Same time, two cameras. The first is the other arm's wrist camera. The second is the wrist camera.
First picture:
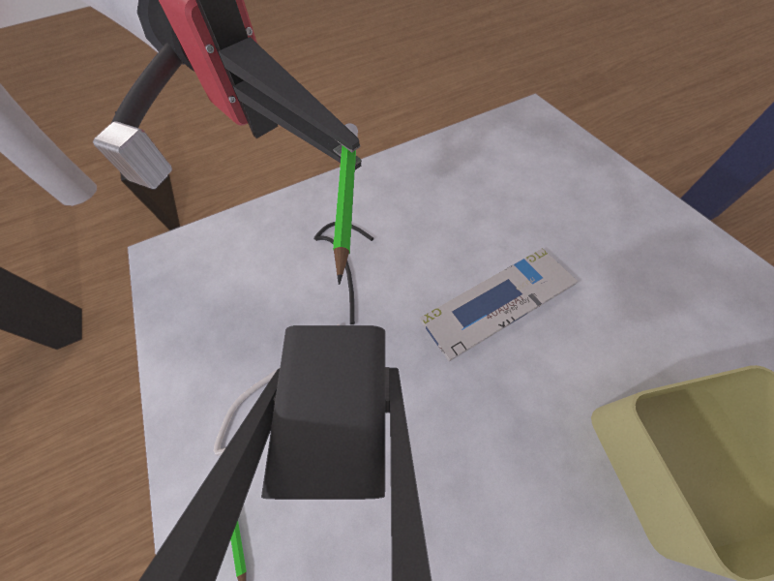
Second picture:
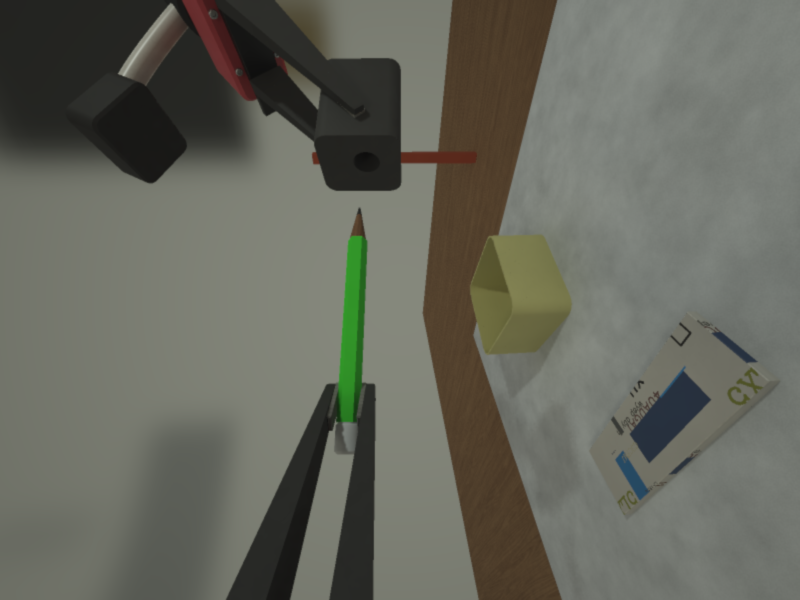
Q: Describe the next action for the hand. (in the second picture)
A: Move the held pencil 2.4 mm to the right. Then guide it straight in.
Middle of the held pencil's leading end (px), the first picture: (339, 284)
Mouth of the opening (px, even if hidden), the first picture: (335, 344)
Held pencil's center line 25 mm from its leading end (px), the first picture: (342, 240)
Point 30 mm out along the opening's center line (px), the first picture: (340, 284)
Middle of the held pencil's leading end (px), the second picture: (359, 207)
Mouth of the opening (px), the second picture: (366, 162)
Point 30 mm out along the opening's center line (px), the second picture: (364, 210)
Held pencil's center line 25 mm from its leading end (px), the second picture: (357, 252)
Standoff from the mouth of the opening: 28.7 mm
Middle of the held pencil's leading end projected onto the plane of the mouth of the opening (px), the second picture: (362, 162)
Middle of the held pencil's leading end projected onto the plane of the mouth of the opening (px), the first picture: (334, 342)
